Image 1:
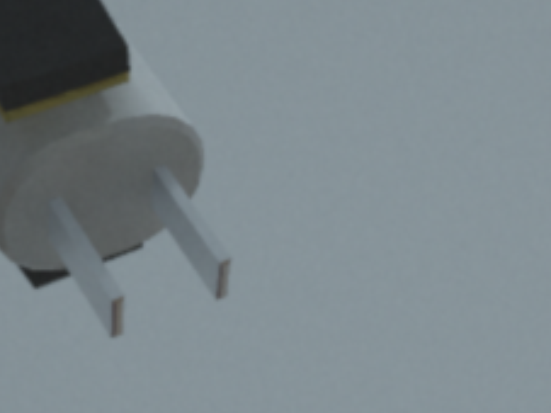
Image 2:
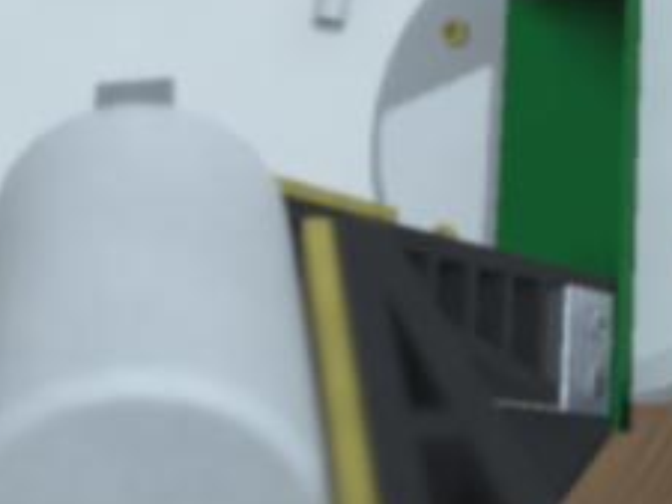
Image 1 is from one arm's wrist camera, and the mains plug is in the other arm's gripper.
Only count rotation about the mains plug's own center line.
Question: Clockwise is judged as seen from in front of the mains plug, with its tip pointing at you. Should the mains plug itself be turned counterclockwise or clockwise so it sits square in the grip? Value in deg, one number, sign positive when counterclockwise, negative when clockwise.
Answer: 4
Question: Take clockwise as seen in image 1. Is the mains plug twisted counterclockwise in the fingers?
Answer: no
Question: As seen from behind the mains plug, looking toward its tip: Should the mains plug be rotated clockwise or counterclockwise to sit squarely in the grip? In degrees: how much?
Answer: clockwise, 4°
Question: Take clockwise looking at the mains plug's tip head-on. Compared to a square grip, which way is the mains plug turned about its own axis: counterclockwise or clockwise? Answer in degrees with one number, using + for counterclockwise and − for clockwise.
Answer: -4
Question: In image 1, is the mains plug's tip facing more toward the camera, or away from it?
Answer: toward
